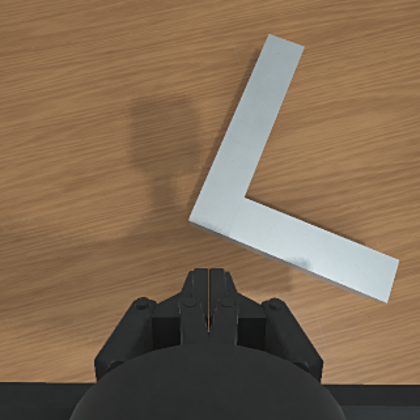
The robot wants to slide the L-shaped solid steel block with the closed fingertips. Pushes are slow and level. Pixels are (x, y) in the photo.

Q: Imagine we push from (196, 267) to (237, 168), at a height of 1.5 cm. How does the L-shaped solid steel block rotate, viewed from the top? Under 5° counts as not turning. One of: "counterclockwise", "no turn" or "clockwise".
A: clockwise
